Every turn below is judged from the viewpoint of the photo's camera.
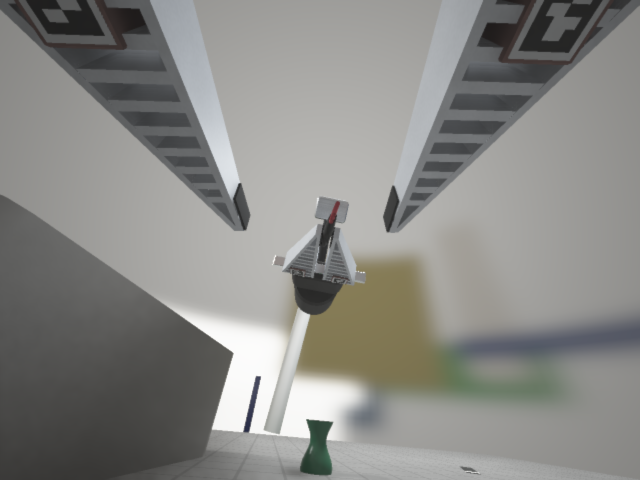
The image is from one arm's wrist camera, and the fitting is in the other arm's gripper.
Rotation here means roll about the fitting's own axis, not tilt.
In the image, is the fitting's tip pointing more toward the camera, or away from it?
toward
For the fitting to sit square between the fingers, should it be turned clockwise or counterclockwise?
counterclockwise
